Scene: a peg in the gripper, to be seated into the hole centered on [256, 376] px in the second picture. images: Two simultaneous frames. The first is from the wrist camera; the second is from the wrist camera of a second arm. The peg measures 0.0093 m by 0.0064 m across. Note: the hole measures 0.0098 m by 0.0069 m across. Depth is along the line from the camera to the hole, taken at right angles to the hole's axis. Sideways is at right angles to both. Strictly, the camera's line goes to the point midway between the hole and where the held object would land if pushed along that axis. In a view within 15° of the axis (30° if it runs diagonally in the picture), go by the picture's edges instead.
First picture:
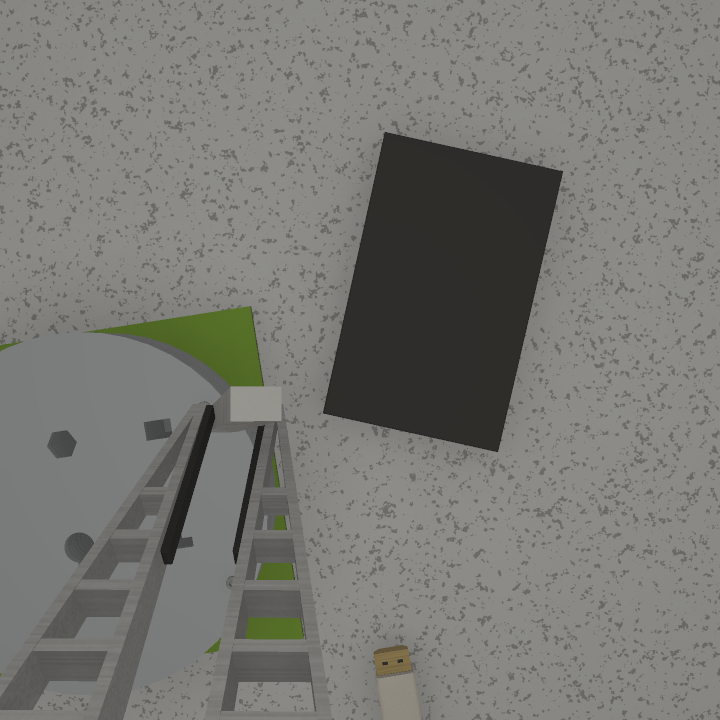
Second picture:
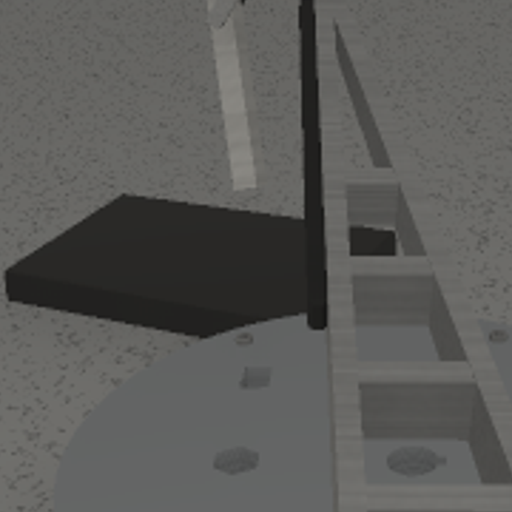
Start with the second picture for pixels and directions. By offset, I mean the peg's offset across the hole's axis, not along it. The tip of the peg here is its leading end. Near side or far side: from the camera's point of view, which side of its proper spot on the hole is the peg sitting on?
Far side
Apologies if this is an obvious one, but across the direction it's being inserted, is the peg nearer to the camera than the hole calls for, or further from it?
further
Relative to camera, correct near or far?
Near
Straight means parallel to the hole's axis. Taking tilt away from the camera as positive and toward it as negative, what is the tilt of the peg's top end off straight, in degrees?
+19°
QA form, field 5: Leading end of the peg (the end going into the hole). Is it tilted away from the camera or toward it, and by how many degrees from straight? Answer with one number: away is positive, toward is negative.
-19°
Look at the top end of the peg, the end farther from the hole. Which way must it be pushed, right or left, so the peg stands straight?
Right
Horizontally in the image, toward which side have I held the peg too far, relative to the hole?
The right.
